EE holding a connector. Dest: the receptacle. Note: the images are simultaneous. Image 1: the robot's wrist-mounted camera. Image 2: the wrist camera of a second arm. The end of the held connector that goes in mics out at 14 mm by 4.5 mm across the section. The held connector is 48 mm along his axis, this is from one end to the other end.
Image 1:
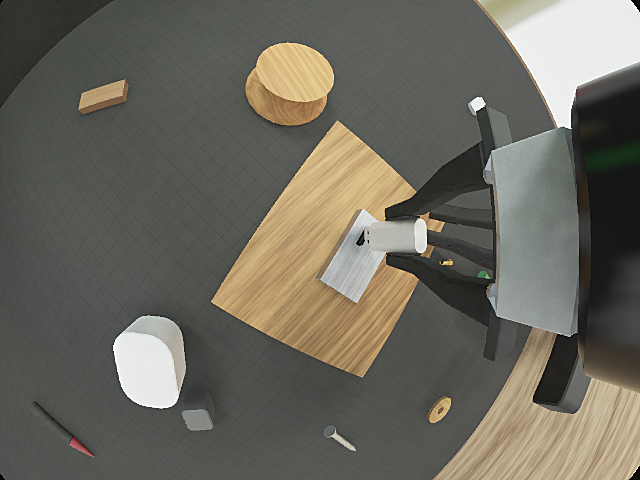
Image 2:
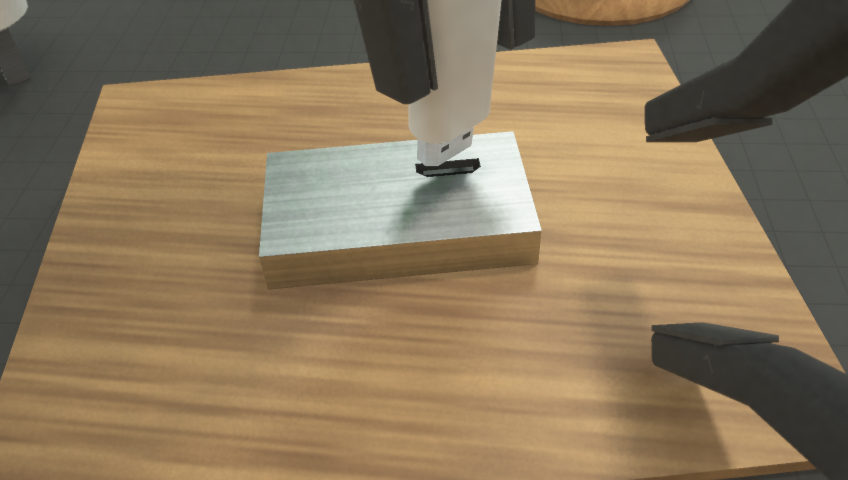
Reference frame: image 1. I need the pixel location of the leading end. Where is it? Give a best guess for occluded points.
[367, 237]
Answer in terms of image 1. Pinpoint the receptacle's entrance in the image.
[363, 237]
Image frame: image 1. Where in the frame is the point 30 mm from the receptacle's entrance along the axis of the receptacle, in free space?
[388, 236]
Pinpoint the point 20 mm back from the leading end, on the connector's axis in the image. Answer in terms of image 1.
[386, 236]
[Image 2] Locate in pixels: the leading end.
[448, 151]
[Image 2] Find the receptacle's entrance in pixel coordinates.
[448, 168]
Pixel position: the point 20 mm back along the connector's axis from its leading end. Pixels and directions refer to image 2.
[451, 77]
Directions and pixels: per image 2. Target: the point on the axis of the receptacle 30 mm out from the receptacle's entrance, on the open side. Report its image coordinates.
[445, 50]
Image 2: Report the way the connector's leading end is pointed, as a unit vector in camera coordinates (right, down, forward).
[-0.02, 0.65, 0.76]
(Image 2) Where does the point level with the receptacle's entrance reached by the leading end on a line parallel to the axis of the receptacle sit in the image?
[448, 168]
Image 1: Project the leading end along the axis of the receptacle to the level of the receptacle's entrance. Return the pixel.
[363, 237]
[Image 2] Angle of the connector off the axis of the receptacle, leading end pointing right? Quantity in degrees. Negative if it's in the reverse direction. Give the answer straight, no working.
-3
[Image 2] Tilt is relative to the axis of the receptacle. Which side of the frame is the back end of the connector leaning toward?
Right
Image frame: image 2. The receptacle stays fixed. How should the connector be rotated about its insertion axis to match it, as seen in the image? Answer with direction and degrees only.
clockwise 36 degrees
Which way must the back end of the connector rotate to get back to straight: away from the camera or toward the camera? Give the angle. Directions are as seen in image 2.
Away from the camera, 4°
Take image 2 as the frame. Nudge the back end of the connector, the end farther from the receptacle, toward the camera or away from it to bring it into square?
Away from it
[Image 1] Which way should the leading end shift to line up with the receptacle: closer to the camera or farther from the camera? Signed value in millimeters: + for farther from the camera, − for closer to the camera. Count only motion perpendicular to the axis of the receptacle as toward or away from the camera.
-0.1
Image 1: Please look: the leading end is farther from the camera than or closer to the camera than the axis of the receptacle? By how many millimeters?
0.1 mm farther
